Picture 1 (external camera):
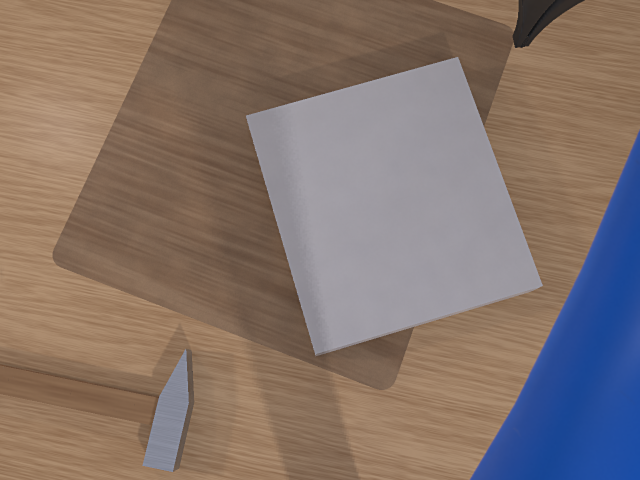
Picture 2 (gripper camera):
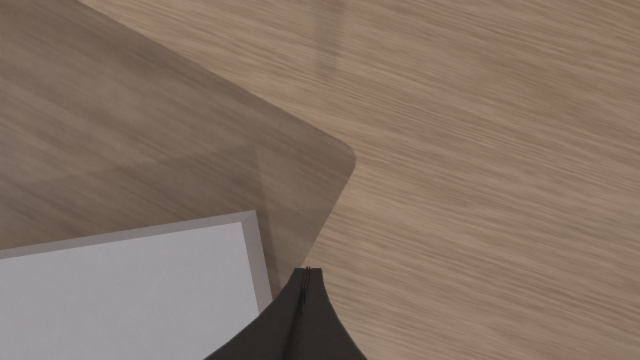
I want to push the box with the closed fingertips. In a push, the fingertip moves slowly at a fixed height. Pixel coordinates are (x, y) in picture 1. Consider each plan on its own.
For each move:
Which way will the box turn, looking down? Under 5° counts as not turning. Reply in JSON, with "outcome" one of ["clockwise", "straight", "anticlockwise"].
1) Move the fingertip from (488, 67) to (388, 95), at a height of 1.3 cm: {"outcome": "anticlockwise"}
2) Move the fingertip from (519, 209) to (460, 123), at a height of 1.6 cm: {"outcome": "anticlockwise"}
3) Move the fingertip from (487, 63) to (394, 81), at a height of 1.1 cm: {"outcome": "anticlockwise"}
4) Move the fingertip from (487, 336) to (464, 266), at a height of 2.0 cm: {"outcome": "anticlockwise"}
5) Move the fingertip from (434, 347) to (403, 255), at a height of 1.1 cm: {"outcome": "straight"}
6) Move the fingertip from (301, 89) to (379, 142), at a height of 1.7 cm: {"outcome": "clockwise"}
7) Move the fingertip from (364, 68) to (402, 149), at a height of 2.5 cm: {"outcome": "clockwise"}
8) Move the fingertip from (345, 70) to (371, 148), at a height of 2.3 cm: {"outcome": "straight"}
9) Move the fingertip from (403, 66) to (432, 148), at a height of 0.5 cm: {"outcome": "clockwise"}
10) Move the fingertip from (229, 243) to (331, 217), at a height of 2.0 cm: {"outcome": "straight"}
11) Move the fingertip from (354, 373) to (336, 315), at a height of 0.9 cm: {"outcome": "clockwise"}
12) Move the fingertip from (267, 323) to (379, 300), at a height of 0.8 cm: {"outcome": "anticlockwise"}
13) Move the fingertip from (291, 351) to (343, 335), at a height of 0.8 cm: {"outcome": "anticlockwise"}
